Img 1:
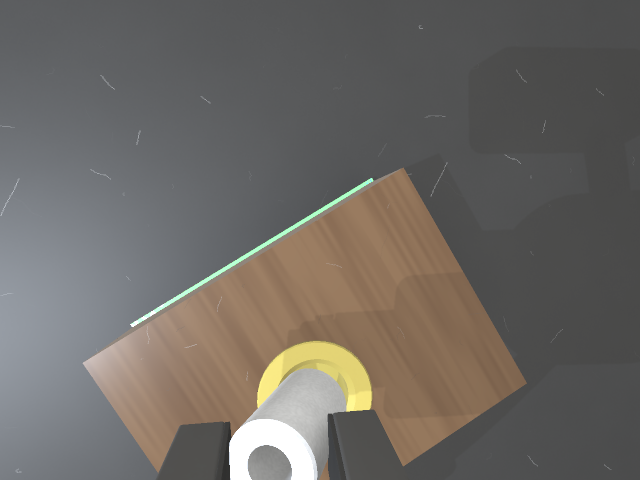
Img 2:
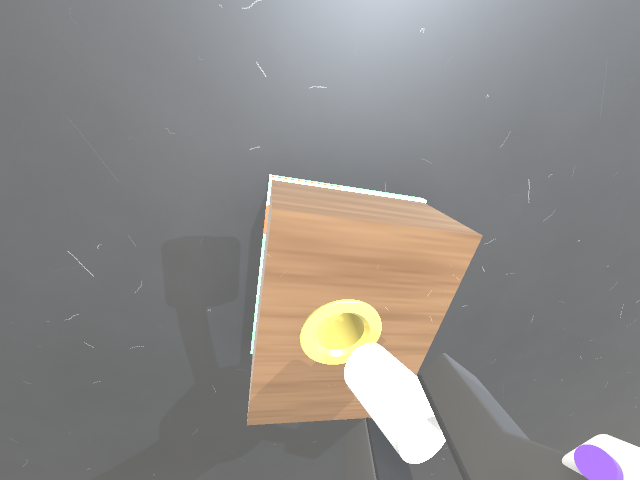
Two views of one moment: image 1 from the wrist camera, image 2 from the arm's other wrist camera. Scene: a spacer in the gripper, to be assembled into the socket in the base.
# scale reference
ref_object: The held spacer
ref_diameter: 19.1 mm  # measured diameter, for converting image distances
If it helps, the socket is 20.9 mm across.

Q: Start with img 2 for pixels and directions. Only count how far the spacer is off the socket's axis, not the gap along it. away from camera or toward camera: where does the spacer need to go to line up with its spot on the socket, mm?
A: toward camera, 3.2 mm
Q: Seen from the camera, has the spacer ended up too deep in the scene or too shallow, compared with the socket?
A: Too deep
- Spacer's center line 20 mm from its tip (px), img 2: (402, 405)
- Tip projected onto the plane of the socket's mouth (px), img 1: (307, 381)
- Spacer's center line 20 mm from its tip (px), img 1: (286, 442)
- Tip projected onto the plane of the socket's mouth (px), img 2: (354, 336)
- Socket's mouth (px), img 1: (315, 398)
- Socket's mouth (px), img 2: (341, 335)
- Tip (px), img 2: (366, 366)
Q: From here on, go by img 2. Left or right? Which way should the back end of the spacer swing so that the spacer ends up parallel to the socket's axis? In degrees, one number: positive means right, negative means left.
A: -18
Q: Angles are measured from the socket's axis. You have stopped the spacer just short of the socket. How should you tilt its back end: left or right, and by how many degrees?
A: Left, 18°
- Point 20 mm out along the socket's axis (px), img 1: (323, 432)
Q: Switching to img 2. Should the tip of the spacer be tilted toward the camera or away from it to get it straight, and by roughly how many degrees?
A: Toward the camera, 10°
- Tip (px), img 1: (311, 403)
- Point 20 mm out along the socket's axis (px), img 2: (355, 377)
